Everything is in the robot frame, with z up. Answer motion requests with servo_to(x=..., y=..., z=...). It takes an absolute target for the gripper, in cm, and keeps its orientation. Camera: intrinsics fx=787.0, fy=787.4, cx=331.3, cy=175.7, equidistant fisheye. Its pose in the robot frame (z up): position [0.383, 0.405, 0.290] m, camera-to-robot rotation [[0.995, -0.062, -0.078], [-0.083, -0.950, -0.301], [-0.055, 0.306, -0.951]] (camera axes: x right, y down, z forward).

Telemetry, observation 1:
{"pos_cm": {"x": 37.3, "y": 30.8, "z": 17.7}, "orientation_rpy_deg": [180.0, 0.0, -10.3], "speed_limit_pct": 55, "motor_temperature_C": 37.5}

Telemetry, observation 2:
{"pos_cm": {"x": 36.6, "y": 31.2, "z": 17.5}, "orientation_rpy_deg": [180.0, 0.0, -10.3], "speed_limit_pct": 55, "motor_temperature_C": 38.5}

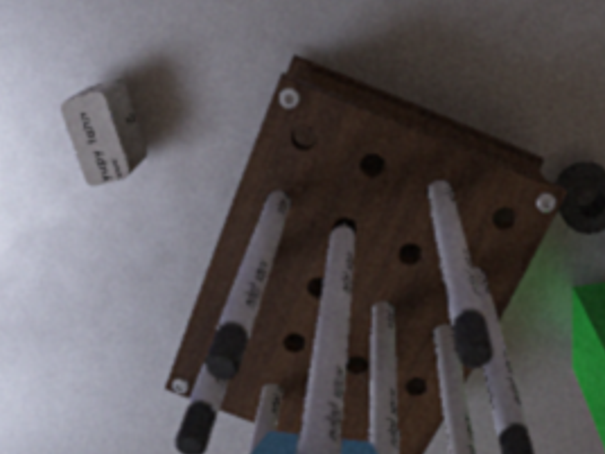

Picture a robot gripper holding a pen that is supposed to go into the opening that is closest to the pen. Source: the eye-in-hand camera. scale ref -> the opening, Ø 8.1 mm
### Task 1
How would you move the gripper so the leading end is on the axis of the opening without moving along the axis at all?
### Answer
servo_to(x=36.6, y=30.8, z=17.5)
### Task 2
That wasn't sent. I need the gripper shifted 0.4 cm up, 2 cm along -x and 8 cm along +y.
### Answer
servo_to(x=34.6, y=39.2, z=17.9)
